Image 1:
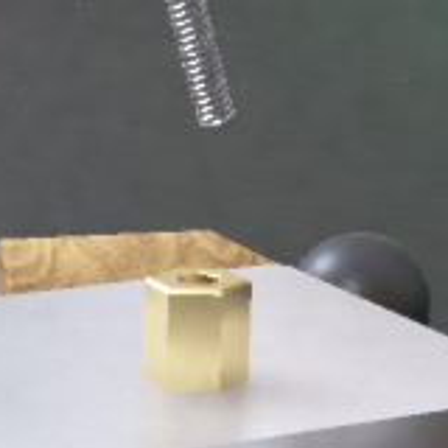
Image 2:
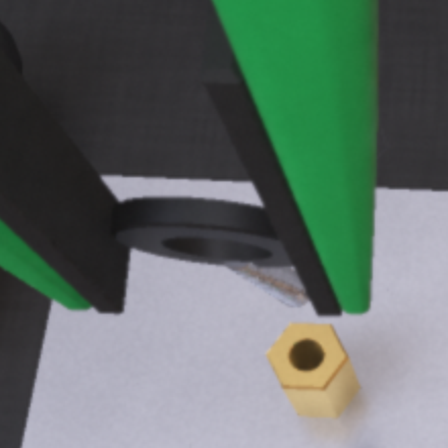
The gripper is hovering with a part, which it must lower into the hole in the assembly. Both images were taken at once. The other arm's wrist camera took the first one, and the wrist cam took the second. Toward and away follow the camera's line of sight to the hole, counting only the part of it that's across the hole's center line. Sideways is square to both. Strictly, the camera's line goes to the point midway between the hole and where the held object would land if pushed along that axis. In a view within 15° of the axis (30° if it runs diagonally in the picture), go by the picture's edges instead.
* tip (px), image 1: (217, 119)
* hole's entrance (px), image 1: (198, 278)
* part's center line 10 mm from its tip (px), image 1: (191, 24)
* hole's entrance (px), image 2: (306, 354)
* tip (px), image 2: (295, 292)
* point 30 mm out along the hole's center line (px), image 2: (250, 240)
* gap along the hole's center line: 17.1 mm
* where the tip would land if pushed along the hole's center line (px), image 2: (321, 350)
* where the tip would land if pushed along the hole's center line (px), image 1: (212, 282)
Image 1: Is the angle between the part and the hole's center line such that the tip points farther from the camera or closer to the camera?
farther
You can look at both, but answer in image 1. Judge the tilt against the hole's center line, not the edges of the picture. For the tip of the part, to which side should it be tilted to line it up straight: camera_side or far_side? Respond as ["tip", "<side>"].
["tip", "camera_side"]
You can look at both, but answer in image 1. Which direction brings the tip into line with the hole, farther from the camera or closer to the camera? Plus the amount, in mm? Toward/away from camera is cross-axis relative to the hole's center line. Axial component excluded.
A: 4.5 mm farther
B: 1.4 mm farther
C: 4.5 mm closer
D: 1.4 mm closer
B
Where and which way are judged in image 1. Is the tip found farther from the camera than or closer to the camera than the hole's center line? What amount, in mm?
closer, 1.4 mm
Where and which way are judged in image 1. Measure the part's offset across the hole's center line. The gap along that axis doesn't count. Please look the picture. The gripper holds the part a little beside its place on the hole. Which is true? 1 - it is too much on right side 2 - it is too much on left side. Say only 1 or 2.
1
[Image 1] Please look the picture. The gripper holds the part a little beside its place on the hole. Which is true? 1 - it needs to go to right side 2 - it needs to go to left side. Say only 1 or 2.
2
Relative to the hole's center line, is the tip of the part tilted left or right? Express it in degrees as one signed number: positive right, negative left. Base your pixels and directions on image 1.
16
